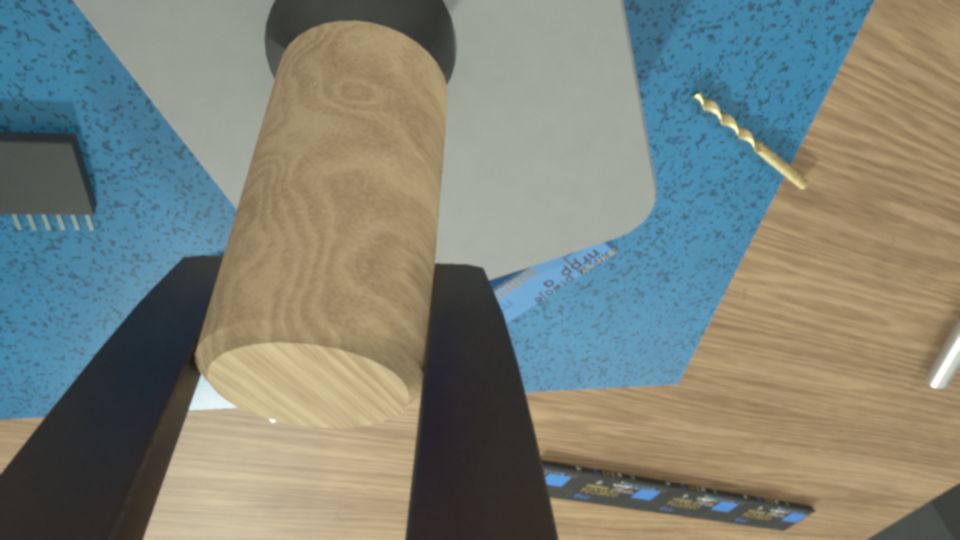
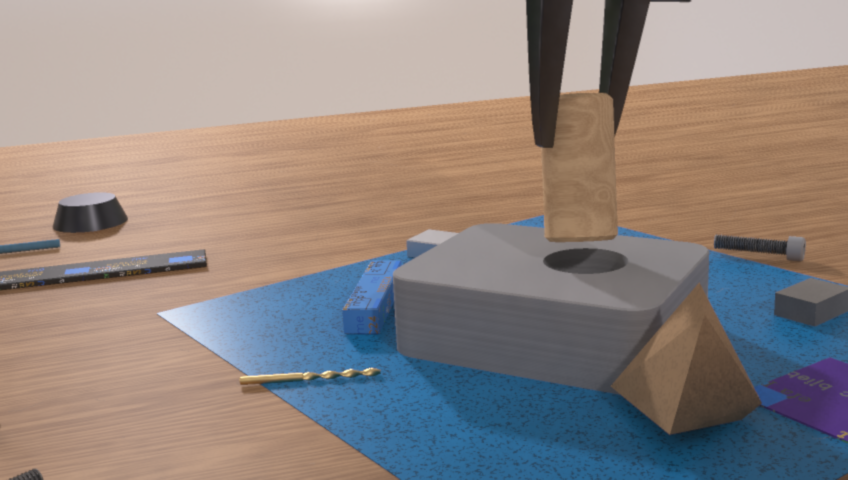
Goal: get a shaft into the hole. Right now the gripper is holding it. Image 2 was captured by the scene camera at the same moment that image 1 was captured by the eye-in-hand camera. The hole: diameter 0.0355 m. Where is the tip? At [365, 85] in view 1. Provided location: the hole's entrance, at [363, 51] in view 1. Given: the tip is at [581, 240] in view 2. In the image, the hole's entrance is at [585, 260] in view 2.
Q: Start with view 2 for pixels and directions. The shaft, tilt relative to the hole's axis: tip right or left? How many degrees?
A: Right, 2°
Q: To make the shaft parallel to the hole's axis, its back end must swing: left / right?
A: Right
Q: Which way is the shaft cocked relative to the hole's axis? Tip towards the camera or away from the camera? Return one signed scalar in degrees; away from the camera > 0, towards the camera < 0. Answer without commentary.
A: -14
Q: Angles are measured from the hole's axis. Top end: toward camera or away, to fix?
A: toward
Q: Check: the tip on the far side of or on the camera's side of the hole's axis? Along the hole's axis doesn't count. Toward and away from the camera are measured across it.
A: Far side
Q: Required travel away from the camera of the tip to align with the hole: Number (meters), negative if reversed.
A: -0.0015
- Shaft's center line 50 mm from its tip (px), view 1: [322, 324]
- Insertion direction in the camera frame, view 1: [-0.14, -0.70, 0.70]
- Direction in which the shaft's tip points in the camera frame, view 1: [0.03, -0.82, 0.57]
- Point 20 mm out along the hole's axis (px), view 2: [585, 214]
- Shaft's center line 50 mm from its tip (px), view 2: [576, 120]
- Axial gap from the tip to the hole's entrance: 0.0084 m
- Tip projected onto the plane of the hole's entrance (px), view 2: [581, 259]
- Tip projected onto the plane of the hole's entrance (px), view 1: [364, 62]
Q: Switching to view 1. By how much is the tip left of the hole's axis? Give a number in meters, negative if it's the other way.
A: -0.0001
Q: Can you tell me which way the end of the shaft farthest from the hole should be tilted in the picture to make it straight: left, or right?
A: Right
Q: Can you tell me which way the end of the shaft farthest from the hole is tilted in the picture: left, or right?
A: Left
